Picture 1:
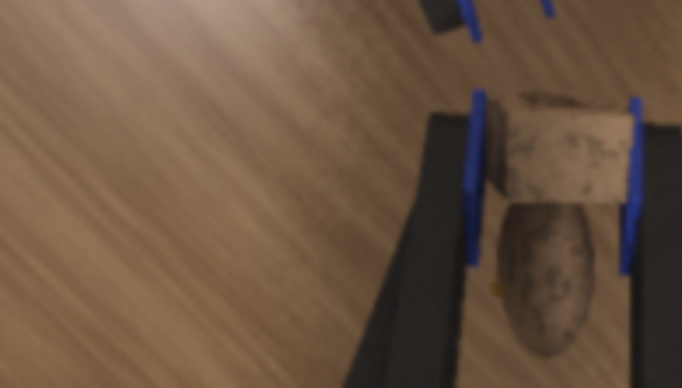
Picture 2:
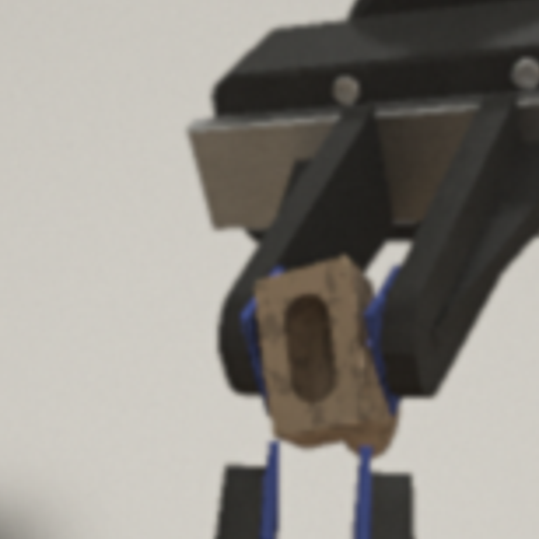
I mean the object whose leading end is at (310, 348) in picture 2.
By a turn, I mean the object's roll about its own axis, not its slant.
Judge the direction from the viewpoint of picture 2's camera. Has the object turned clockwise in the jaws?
no
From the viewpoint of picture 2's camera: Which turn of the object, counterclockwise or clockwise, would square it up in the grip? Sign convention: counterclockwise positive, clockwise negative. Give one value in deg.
-13
